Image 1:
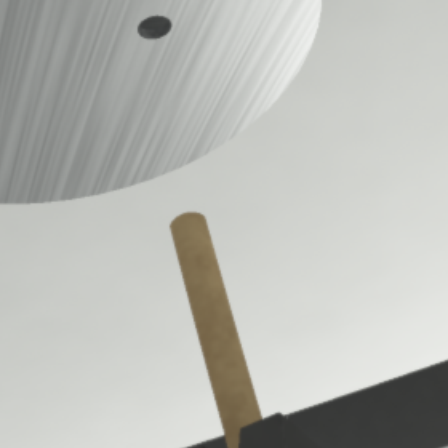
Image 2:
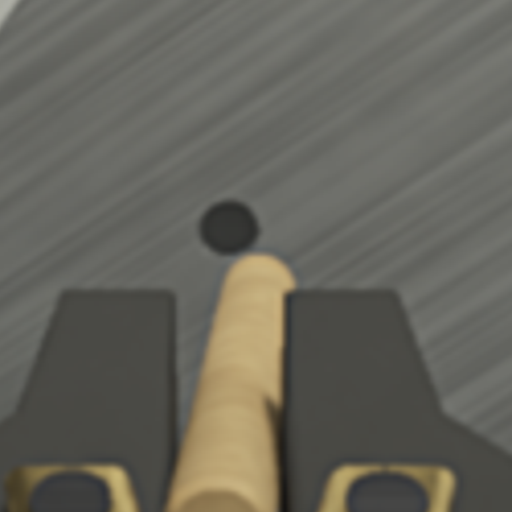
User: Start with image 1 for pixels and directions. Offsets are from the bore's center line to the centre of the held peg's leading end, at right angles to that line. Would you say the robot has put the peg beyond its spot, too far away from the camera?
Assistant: Yes
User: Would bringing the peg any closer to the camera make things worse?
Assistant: No
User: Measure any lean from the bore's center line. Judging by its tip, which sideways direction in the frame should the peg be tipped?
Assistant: Right
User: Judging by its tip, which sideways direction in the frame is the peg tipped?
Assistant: Left
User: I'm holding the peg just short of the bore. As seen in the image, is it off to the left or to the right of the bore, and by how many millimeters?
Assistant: To the left, 1.2 mm
